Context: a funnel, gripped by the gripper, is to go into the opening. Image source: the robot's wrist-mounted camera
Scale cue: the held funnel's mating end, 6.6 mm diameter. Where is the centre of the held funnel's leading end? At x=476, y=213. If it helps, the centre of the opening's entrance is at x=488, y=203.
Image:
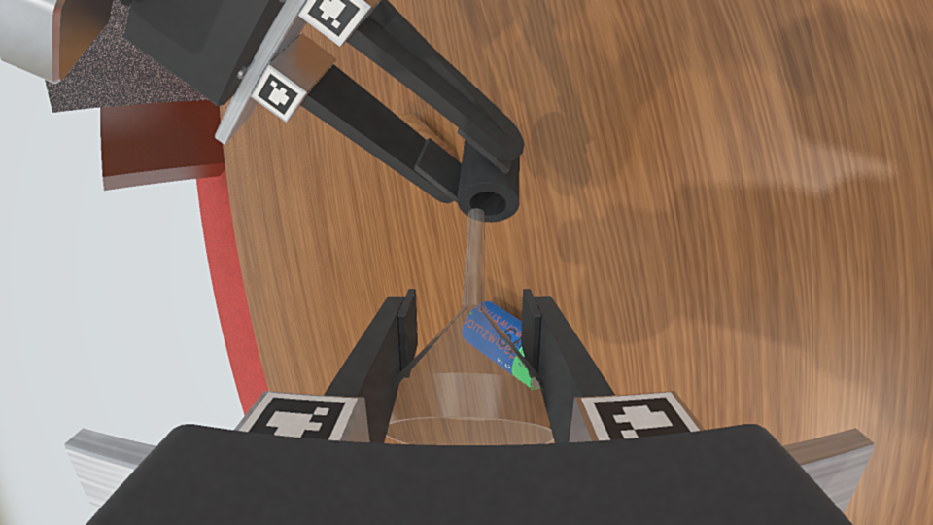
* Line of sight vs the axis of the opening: 50°
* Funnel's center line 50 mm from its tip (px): x=471, y=356
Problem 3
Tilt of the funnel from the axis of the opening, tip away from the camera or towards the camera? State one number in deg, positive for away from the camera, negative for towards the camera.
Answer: 0
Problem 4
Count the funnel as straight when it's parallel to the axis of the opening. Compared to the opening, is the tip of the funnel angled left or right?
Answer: Left.
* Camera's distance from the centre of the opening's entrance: 16.1 cm
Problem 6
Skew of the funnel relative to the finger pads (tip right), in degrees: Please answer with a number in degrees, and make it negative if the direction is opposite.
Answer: +2
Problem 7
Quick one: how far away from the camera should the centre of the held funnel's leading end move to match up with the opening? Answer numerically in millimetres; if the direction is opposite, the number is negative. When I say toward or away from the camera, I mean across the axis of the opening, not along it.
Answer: +3.6
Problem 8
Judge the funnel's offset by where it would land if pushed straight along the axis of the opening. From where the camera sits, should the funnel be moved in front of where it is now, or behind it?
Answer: behind
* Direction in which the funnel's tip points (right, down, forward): [0.04, -0.84, 0.54]
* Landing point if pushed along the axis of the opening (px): x=478, y=196
